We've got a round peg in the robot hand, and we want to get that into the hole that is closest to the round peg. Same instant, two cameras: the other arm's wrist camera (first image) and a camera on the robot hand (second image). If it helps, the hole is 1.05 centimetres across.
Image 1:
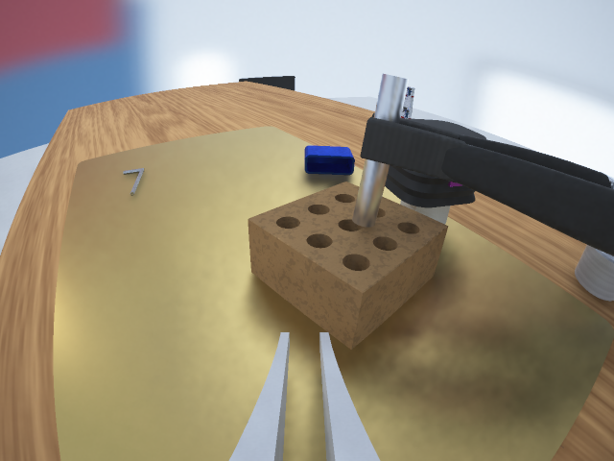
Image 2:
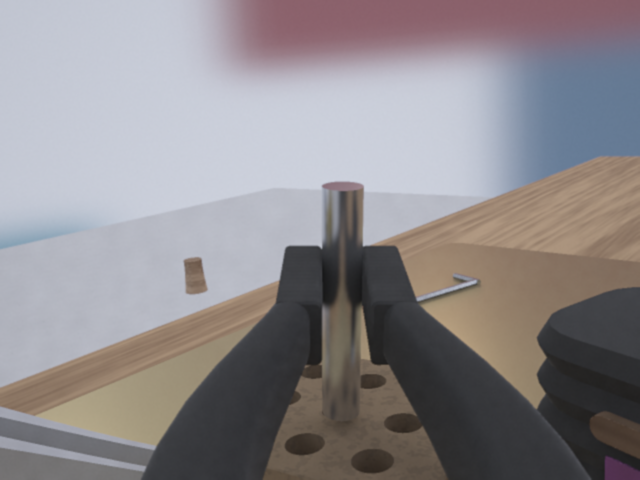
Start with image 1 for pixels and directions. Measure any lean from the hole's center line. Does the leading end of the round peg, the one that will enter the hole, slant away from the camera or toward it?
toward

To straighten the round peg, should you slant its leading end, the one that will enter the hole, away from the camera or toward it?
away

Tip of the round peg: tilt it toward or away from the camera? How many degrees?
Away, 4°

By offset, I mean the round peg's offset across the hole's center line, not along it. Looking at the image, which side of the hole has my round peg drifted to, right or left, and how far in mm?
Right, 5.8 mm

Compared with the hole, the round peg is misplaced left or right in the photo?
Right

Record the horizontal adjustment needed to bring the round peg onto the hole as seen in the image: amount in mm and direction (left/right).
5.8 mm left

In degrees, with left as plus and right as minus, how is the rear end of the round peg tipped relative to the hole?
-5°

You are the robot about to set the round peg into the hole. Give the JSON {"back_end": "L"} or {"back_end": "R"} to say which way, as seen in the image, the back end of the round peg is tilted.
{"back_end": "R"}

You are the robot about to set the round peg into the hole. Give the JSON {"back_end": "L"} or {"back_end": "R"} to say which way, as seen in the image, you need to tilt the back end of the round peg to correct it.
{"back_end": "L"}
